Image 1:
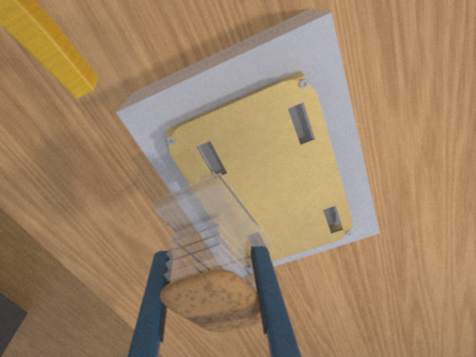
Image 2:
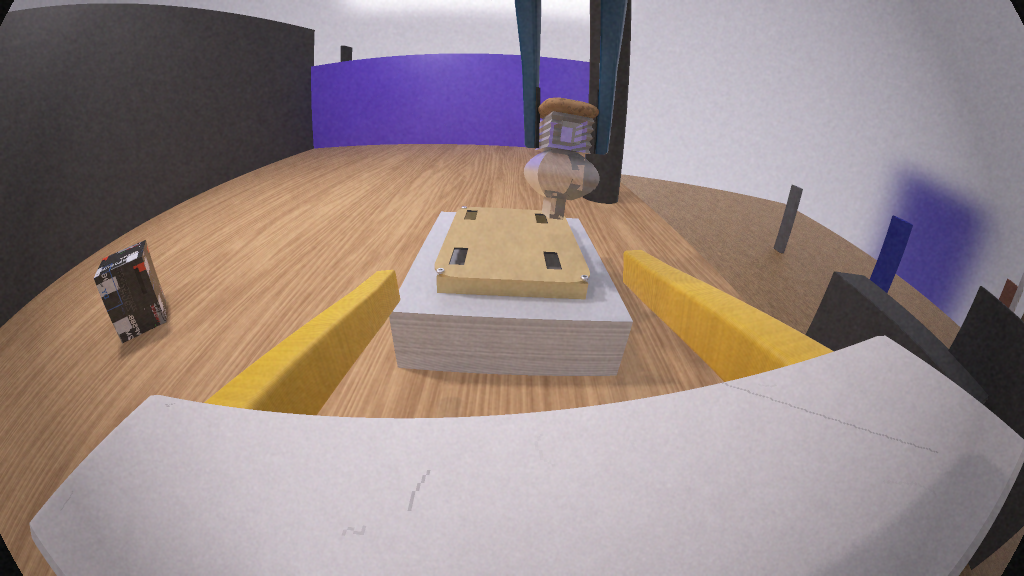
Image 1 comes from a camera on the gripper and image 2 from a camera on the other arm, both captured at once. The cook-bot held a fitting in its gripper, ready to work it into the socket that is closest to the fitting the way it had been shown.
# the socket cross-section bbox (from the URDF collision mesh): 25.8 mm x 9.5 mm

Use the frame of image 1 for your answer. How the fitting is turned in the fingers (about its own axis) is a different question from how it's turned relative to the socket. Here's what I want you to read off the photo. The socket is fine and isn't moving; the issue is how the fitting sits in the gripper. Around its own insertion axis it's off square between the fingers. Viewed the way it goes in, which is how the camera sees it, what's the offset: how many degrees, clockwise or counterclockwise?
29 degrees counterclockwise

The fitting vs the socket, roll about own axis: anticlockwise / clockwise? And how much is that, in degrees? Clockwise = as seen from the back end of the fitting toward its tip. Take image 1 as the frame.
4 degrees anticlockwise

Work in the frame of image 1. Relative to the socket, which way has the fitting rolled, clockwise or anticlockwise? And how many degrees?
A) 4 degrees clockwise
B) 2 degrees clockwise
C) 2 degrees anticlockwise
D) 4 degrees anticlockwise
D

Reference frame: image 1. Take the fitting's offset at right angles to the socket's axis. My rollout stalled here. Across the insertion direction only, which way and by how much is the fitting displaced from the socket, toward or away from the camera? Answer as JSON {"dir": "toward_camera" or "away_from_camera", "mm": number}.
{"dir": "away_from_camera", "mm": 1}

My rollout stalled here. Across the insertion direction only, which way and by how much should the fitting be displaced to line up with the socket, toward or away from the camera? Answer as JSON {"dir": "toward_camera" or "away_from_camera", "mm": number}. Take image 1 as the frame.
{"dir": "toward_camera", "mm": 1}

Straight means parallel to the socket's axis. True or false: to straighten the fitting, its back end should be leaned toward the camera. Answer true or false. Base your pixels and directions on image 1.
true
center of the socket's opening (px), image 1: [212, 160]
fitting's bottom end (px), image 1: [217, 187]
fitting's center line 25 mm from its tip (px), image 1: [218, 223]
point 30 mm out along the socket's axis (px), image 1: [210, 186]
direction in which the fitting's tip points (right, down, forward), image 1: [-0.06, -0.70, 0.71]
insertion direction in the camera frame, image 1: [-0.04, -0.54, 0.84]
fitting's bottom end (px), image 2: [551, 216]
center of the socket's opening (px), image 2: [552, 260]
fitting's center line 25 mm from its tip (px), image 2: [557, 176]
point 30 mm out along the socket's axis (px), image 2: [557, 215]
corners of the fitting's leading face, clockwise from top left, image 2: [542, 213], [554, 214], [562, 219], [549, 218]
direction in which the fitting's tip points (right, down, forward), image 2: [-0.11, 0.95, 0.30]
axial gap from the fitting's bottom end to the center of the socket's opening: 28 mm
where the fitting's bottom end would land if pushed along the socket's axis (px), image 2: [547, 257]
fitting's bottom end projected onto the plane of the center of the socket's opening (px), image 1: [218, 162]

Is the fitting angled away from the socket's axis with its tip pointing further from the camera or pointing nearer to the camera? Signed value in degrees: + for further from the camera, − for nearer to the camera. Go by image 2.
-11

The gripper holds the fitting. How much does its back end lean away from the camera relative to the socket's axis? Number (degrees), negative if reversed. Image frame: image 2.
11
